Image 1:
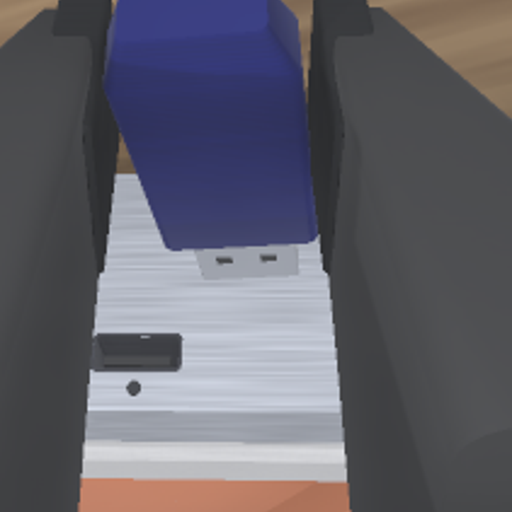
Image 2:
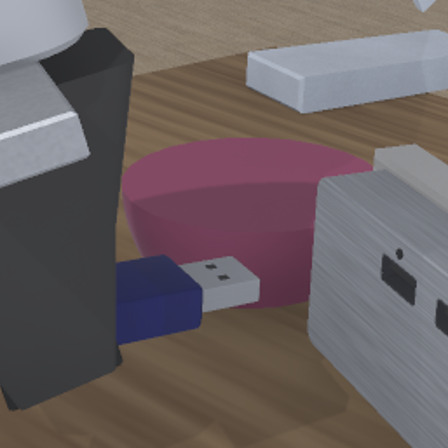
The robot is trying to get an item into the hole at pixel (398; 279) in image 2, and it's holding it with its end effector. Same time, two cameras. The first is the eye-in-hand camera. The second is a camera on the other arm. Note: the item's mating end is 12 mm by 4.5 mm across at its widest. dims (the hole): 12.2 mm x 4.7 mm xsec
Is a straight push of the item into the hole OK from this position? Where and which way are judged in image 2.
Not yet. Swing the item's tail end 3° away from the viewer, pivoting on its tip. Move the item 5.6 mm toward the bottom of the picture and 16.7 mm toward the viewer. Then guide it straight in.

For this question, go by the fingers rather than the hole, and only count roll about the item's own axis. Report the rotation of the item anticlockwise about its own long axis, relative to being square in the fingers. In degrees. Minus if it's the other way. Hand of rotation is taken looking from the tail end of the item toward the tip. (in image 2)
0

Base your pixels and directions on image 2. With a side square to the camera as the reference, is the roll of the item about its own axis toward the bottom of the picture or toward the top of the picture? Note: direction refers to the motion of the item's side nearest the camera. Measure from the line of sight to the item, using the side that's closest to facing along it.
Down
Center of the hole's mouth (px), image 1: (136, 352)
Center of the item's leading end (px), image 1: (250, 261)
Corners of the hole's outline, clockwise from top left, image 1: (96, 336), (180, 336), (178, 368), (92, 368)
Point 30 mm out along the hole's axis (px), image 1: (102, 258)
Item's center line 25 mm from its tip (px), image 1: (226, 161)
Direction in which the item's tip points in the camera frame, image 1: [0.14, 0.62, 0.77]
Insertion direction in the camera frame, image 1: [0.08, 0.64, 0.77]
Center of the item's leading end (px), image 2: (245, 277)
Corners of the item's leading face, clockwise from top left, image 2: (232, 255), (261, 278), (259, 301), (230, 277)
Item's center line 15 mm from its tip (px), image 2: (166, 293)
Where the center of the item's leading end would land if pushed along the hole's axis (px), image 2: (354, 257)
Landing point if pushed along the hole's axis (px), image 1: (257, 331)
